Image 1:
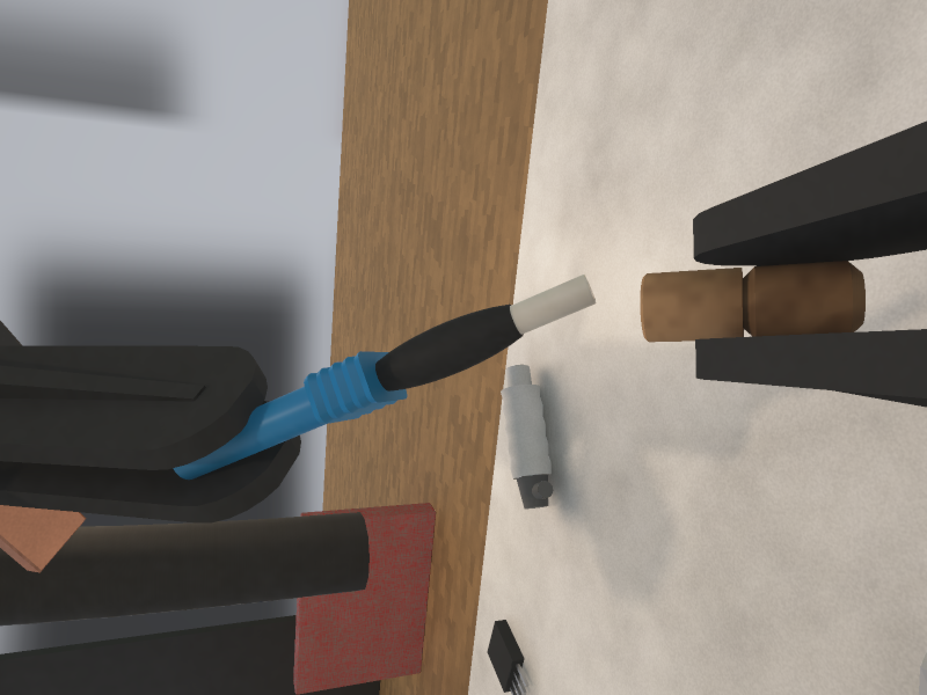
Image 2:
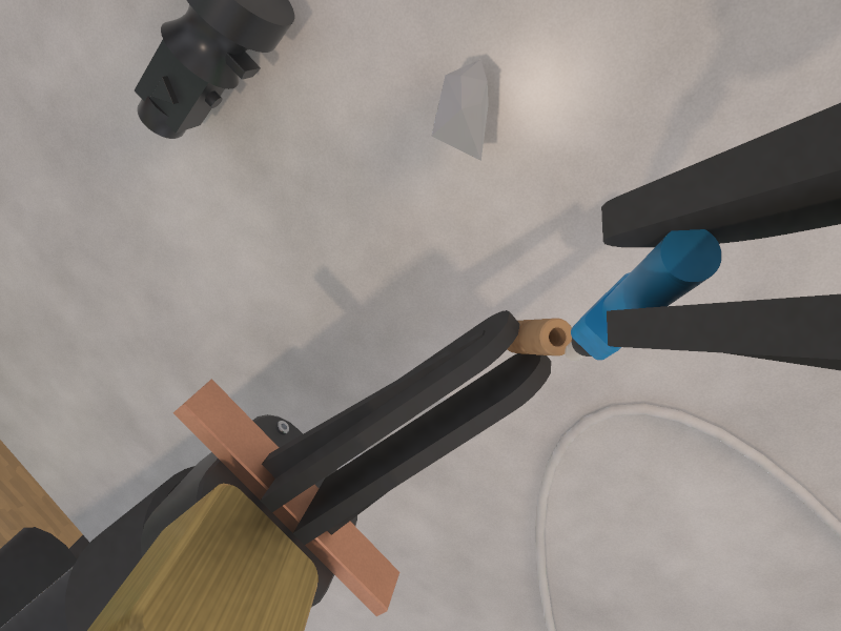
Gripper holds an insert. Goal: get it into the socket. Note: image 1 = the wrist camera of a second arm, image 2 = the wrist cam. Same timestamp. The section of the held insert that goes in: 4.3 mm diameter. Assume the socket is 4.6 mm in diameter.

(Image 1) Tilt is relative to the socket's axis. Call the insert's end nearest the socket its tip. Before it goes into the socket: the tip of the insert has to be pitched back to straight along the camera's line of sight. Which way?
Toward the lens
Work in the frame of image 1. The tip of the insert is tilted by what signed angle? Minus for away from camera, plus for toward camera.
-9°
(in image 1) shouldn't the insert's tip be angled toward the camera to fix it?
yes
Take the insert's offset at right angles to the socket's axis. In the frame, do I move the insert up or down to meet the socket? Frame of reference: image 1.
down
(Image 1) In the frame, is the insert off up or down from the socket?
up
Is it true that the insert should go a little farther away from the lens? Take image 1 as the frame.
Yes
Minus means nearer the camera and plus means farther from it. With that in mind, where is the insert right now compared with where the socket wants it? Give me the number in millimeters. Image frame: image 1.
-1.8 mm
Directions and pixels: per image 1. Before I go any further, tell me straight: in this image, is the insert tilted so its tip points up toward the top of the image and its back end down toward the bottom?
Yes
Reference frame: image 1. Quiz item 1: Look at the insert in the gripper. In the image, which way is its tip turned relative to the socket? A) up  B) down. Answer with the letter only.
A
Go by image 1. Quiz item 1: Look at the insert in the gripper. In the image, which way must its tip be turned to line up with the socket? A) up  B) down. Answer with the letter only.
B
